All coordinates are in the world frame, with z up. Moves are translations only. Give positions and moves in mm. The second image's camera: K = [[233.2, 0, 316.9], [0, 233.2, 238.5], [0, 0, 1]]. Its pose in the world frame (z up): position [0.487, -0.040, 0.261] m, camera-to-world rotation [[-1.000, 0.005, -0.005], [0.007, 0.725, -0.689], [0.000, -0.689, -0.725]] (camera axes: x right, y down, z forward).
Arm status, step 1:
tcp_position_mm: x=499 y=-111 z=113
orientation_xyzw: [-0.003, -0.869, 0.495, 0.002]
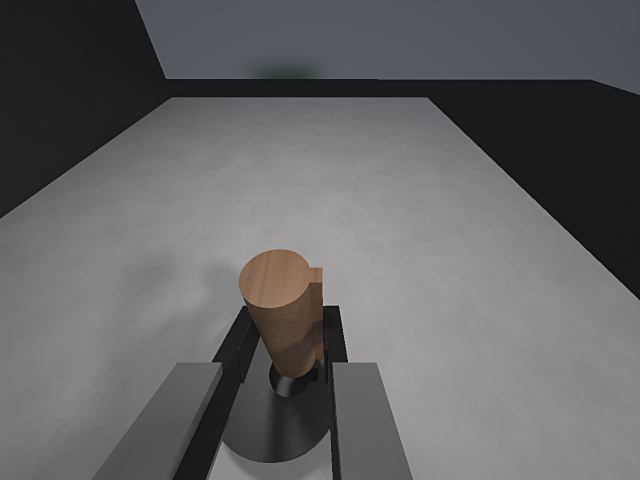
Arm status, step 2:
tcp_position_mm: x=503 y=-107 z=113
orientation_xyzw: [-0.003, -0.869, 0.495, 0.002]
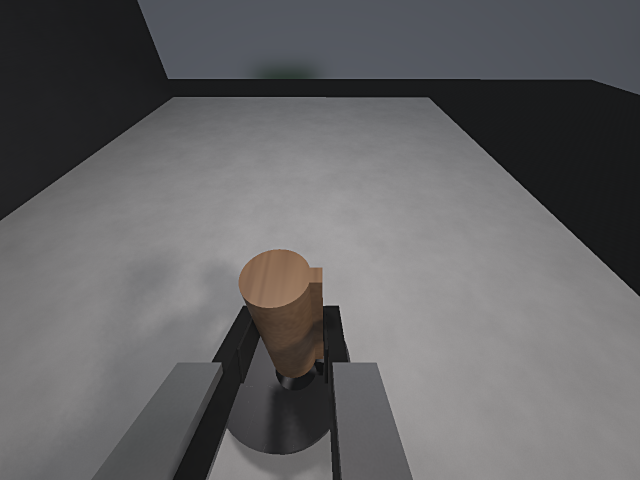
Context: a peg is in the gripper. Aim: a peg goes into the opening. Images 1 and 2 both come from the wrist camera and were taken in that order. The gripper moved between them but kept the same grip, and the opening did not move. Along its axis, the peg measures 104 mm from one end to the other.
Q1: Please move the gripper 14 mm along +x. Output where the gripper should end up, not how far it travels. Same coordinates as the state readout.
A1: x=517 y=-107 z=113

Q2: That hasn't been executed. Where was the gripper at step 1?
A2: x=499 y=-111 z=113

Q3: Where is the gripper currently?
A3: x=503 y=-107 z=113
